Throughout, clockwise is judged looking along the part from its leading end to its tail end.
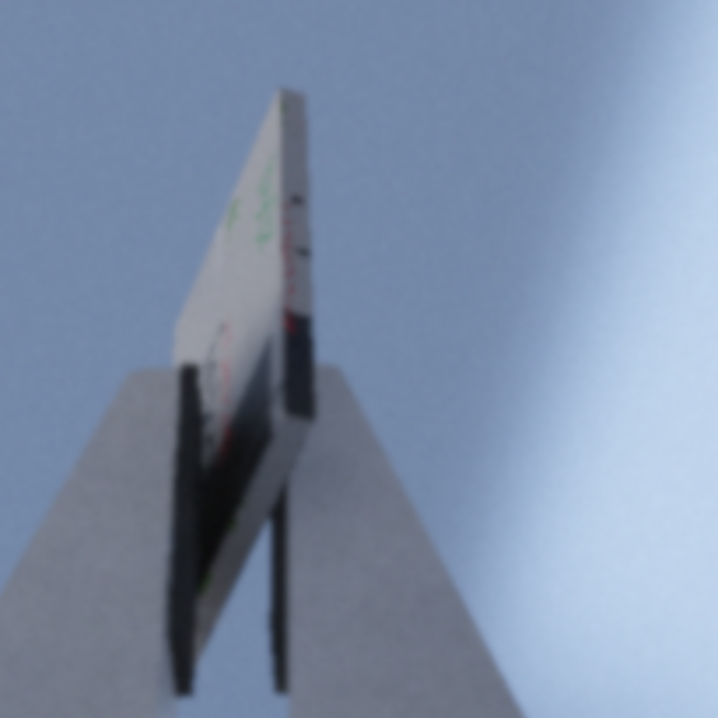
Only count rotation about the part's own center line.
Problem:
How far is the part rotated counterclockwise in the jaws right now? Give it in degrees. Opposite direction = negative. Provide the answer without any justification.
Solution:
+22
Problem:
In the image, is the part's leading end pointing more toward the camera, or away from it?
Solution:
away
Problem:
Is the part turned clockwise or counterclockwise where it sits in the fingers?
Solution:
counterclockwise
